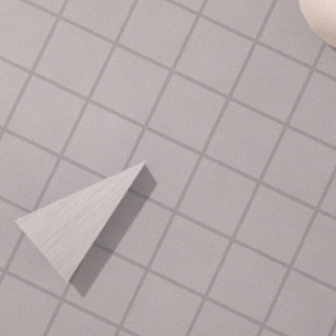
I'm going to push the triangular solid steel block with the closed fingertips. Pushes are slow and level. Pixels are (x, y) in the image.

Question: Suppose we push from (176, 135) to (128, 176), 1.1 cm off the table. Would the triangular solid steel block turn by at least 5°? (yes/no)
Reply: no
